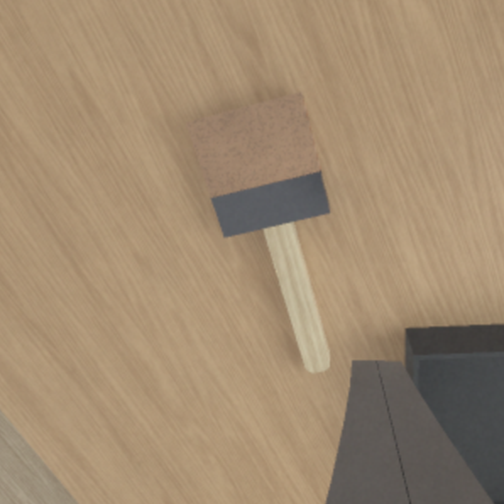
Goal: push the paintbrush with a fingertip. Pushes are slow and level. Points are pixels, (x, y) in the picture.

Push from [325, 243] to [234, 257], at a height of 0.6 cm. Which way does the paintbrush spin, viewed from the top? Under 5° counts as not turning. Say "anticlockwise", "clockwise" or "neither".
clockwise
